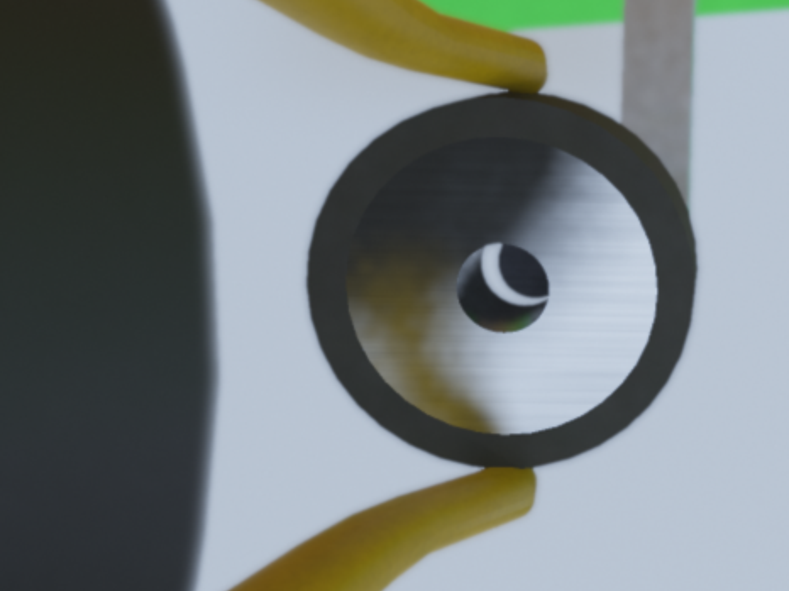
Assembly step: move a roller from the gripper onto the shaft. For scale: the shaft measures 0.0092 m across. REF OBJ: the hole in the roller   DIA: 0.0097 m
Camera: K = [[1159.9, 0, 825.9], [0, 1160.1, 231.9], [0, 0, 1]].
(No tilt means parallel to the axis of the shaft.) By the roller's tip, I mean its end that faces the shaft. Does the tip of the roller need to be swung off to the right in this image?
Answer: Yes.
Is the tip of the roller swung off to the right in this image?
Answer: No.
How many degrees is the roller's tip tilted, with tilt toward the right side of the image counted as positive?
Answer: -2°
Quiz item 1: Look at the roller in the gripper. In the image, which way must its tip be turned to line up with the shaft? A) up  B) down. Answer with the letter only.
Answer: B
